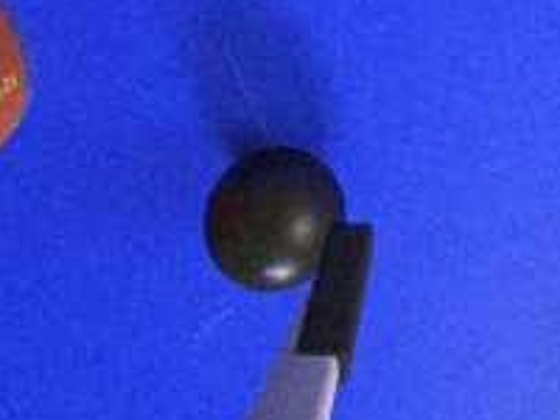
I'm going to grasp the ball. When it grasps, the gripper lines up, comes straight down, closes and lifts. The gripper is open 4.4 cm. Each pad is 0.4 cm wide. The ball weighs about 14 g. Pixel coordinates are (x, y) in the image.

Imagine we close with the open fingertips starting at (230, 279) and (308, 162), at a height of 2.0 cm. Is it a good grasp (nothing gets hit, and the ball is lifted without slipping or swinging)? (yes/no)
yes
